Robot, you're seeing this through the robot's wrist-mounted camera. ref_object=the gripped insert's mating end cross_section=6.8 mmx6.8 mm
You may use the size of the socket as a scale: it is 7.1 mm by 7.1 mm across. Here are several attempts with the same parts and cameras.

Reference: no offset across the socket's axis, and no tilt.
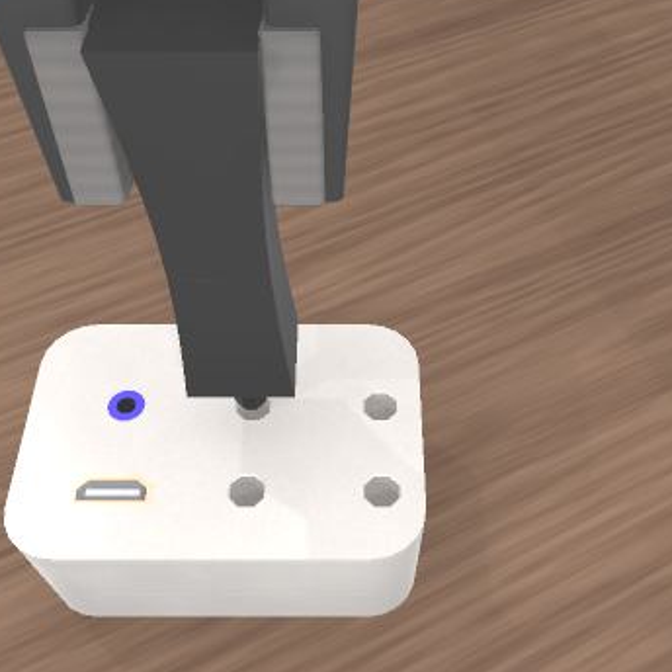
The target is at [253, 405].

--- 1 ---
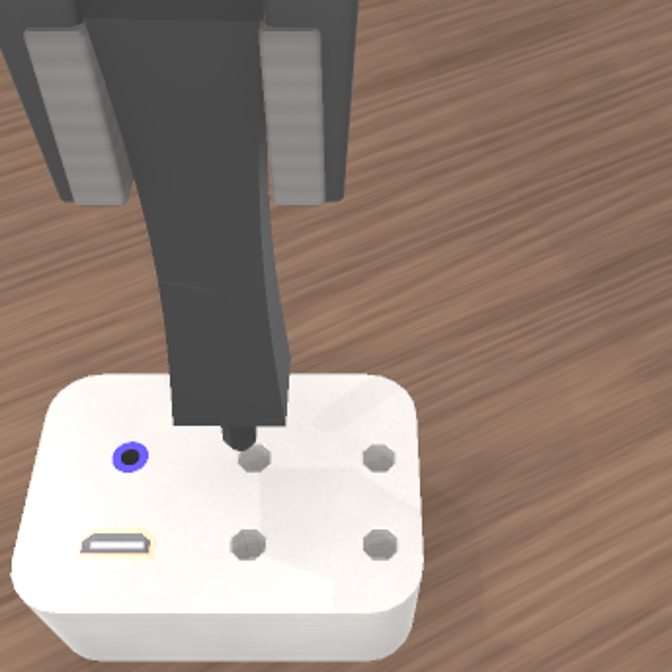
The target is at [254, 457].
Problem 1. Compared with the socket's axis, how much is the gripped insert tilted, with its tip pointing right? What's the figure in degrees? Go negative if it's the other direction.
-4
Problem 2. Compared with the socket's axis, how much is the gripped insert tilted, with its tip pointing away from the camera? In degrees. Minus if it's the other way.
-10
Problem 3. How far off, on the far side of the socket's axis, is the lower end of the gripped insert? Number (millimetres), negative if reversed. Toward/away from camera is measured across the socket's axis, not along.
-3
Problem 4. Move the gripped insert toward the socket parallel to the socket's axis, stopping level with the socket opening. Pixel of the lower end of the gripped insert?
[247, 470]

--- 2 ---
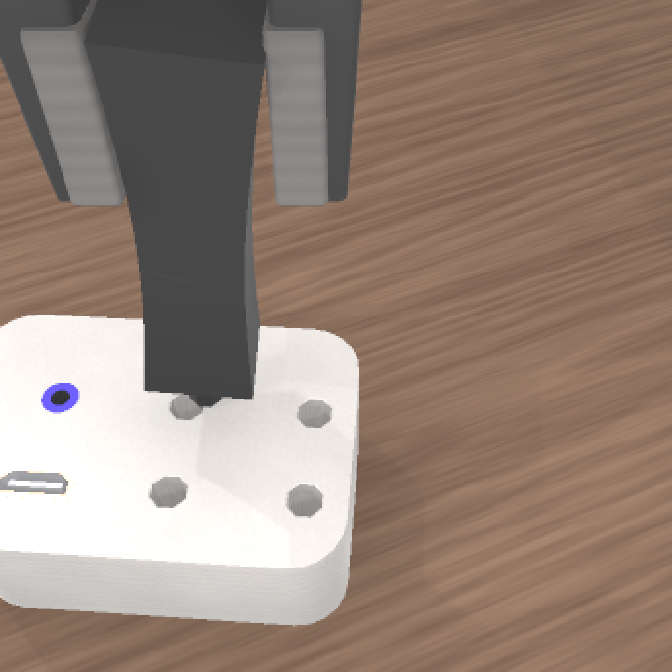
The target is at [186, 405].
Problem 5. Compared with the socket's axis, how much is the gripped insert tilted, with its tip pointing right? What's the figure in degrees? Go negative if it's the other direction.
-7
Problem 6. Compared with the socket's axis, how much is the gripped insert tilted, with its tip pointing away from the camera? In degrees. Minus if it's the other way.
+3
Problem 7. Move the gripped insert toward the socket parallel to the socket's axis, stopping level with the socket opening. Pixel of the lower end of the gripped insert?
[206, 399]

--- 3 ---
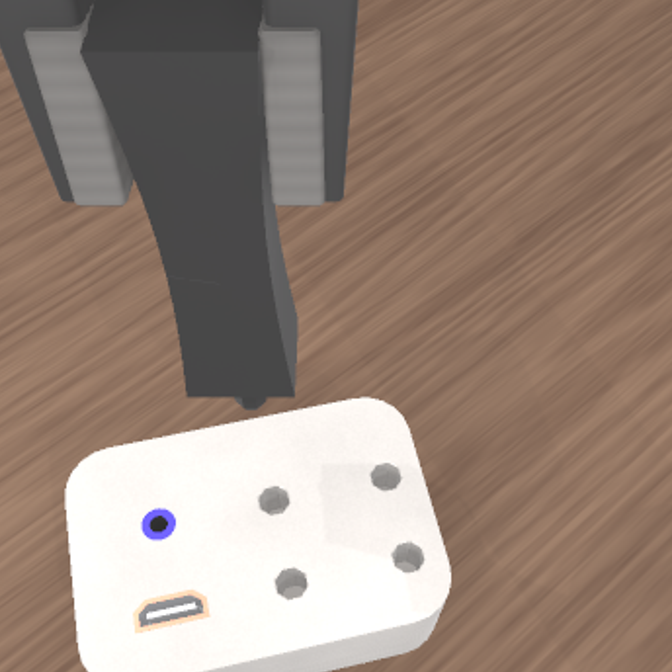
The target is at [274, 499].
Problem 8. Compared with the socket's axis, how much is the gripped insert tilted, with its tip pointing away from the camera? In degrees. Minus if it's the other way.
-5
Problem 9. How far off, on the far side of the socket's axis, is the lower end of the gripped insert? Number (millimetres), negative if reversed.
+13
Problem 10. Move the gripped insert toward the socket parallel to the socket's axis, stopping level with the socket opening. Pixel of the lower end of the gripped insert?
[263, 453]

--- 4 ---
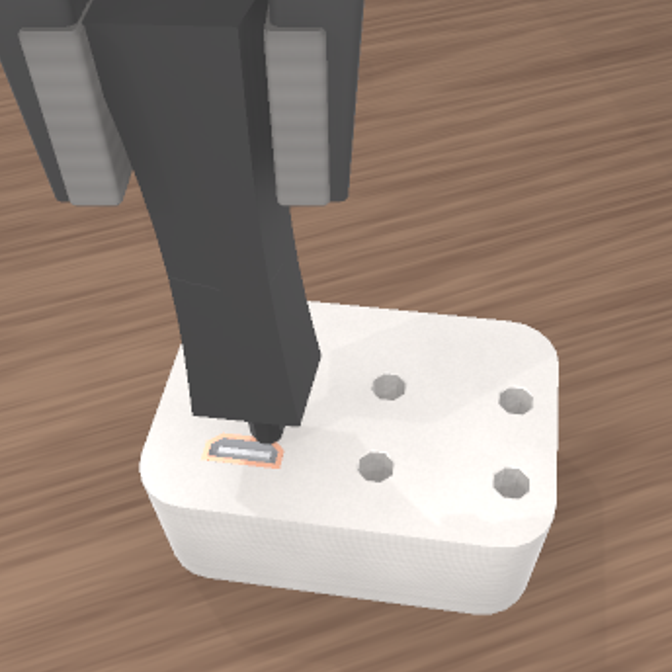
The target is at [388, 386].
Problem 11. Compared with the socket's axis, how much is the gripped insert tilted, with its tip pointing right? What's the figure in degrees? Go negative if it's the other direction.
+2
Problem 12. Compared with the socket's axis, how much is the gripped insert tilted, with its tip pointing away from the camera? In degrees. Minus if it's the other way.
-6
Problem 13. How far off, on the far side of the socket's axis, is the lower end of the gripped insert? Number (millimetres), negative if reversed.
-12
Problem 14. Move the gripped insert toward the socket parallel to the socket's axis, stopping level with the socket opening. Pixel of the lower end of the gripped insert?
[269, 437]

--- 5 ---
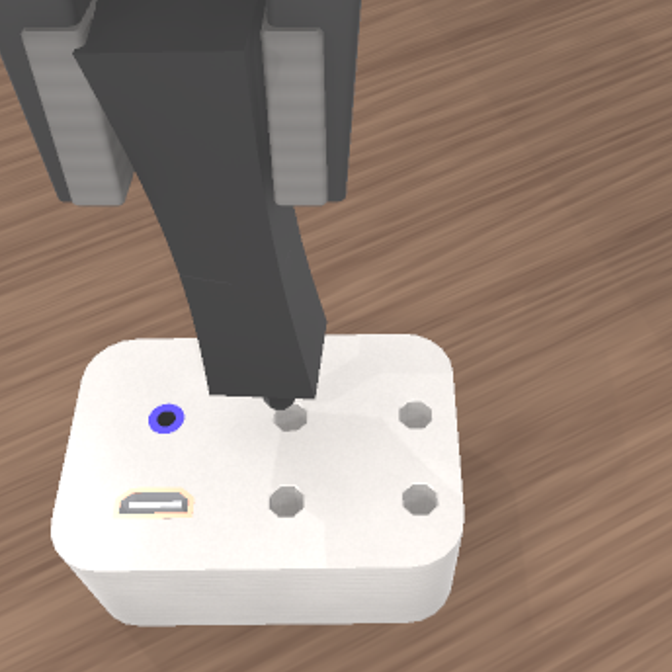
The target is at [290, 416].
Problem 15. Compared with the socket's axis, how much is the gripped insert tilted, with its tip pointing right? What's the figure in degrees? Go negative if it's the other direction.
+3
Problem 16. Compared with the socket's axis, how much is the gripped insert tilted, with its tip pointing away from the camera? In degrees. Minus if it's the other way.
-1
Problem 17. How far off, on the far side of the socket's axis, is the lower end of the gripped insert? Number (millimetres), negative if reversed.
+1
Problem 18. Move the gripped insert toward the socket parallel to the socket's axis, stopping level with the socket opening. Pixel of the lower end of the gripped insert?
[283, 414]

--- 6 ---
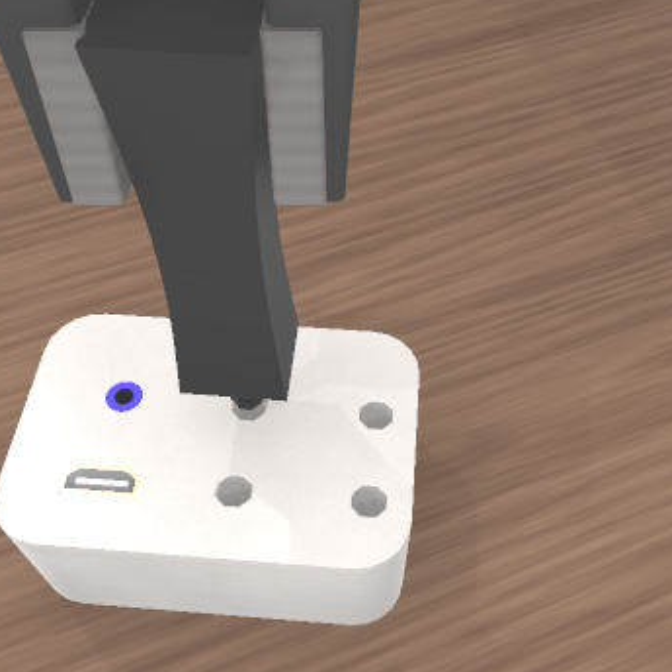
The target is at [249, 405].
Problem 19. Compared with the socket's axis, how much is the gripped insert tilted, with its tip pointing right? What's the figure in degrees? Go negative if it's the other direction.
0
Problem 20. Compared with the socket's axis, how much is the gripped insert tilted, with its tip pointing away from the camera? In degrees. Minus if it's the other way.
0
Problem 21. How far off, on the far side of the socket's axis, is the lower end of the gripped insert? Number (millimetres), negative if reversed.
0
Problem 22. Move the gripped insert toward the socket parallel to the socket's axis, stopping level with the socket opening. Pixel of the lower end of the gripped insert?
[249, 404]

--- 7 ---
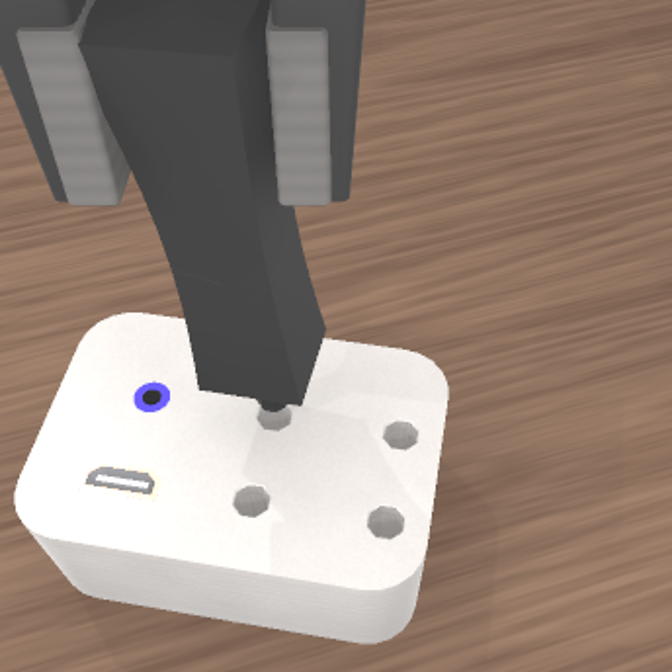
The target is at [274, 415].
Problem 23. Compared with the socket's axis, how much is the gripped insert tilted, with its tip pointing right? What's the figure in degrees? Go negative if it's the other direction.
+3
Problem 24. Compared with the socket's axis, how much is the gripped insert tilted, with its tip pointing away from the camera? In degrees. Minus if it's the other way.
-1
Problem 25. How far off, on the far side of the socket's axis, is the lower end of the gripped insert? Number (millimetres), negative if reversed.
+2
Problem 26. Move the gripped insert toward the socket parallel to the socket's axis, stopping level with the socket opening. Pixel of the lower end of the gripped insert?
[275, 408]
